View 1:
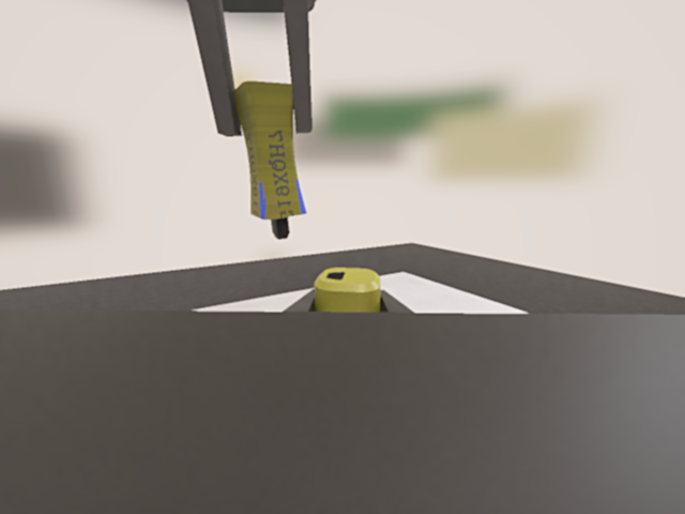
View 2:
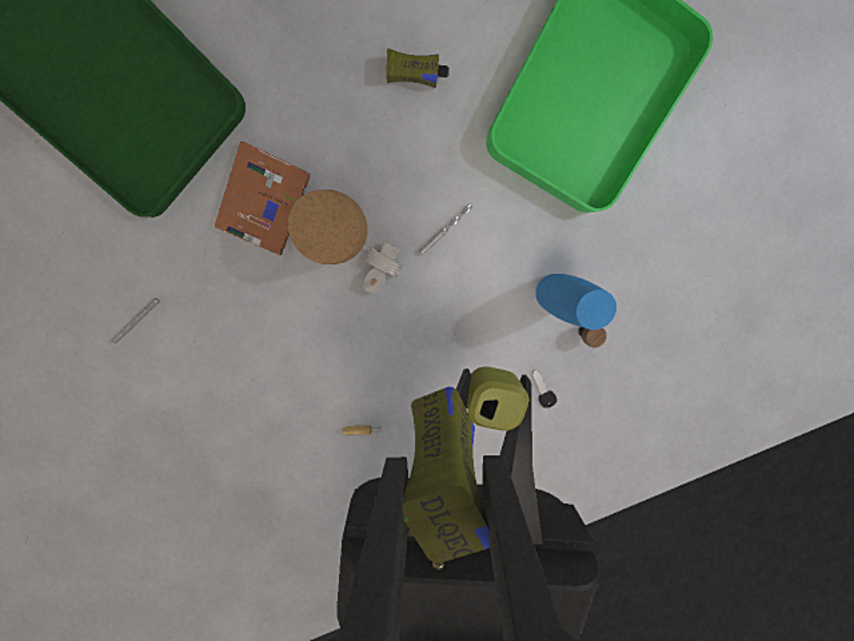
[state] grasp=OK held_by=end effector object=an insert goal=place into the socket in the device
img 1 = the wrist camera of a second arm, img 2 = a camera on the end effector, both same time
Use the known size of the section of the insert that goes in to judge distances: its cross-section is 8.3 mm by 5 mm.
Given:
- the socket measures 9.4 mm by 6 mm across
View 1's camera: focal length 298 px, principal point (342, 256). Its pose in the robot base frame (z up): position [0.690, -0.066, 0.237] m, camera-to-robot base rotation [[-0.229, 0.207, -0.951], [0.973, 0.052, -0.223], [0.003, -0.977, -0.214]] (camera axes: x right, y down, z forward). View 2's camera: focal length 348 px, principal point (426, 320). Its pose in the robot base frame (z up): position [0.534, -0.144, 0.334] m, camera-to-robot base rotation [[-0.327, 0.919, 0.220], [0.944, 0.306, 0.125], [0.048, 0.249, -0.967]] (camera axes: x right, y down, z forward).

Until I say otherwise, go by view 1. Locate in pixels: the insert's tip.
(281, 238)
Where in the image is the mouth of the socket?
(335, 275)
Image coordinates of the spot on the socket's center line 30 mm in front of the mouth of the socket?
(334, 190)
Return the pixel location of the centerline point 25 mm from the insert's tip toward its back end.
(272, 169)
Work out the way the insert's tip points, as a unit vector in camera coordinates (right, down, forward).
[0.06, 0.95, 0.31]
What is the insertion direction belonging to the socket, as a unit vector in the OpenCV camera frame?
[0.00, 0.97, 0.26]
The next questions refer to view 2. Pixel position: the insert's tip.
(442, 401)
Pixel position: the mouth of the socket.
(488, 409)
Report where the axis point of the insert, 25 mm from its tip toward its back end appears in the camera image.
(444, 449)
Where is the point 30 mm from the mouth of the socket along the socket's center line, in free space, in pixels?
(507, 459)
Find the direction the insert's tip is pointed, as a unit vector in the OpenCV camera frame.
[0.02, -0.34, 0.94]
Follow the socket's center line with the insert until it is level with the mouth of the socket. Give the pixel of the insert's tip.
(440, 385)
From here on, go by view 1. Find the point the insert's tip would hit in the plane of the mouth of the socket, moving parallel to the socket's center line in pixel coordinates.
(282, 268)
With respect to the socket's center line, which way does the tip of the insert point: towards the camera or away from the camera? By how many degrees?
3° away
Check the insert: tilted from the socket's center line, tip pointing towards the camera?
no
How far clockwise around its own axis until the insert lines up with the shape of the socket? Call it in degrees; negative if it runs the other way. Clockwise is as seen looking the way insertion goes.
39
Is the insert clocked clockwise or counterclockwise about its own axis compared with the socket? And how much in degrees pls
39° counterclockwise
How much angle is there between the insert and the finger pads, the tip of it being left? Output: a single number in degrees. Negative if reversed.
0
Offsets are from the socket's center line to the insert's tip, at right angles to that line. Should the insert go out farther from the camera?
No
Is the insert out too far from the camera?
Yes
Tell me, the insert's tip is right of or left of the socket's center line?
left
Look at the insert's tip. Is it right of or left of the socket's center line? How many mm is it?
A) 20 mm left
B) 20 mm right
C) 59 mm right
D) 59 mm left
A
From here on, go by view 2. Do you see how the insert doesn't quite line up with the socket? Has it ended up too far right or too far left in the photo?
It's ended up too far left.
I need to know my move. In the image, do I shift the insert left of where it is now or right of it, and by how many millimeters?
Right of it, 16 mm
